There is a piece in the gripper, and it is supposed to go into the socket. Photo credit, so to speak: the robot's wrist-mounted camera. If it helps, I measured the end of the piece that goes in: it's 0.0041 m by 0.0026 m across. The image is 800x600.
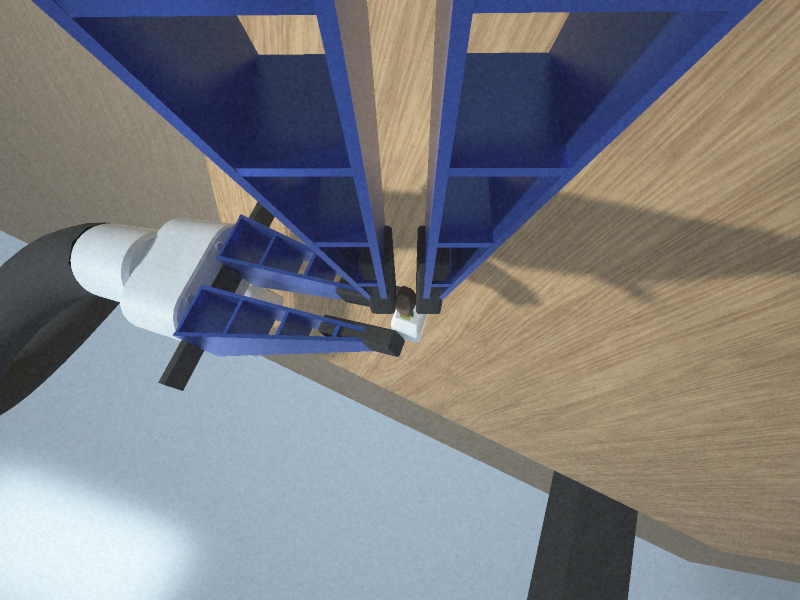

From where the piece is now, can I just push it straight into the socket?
No. Swing the piece's tail end 2.2° to the near side, pivoting on its tip. Turn it 6.3° counterclockwise, as seen from its tail end. Shift the piece 1.1 mm right and 3.1 mm to the far side. Then slide it straight in.
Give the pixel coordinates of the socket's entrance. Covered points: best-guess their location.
[409, 312]
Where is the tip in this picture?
[406, 316]
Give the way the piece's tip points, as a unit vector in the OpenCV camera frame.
[0.02, 0.38, 0.92]
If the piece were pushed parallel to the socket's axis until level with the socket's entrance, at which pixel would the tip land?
[406, 319]
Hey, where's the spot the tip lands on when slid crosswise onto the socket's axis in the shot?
[409, 309]
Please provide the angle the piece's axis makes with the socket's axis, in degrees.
2.2
